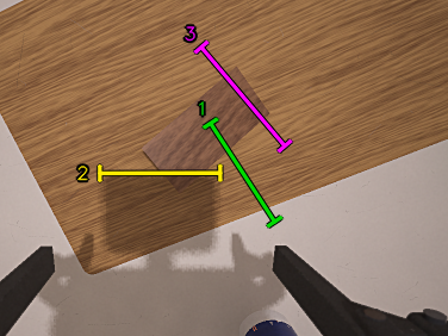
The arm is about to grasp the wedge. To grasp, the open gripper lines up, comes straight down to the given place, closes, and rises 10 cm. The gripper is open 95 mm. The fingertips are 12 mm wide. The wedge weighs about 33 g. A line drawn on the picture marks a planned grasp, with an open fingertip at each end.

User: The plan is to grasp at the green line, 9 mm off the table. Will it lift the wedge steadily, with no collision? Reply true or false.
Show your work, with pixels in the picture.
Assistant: Open fingertips: [210, 123] and [274, 221]
Way in: a finger hits the wedge at [204, 127].
Answer: false
